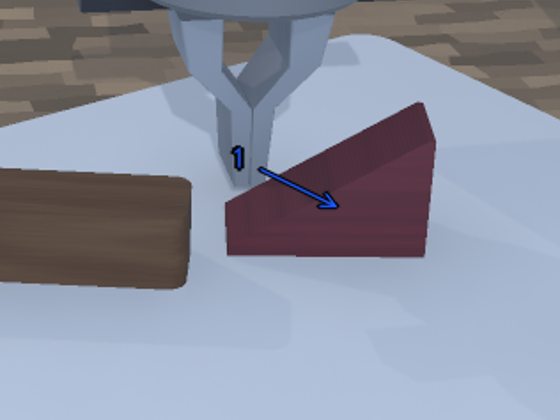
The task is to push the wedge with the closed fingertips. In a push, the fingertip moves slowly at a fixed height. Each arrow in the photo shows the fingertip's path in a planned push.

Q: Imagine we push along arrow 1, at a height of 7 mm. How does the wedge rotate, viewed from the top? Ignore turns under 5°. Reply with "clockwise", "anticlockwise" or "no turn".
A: anticlockwise
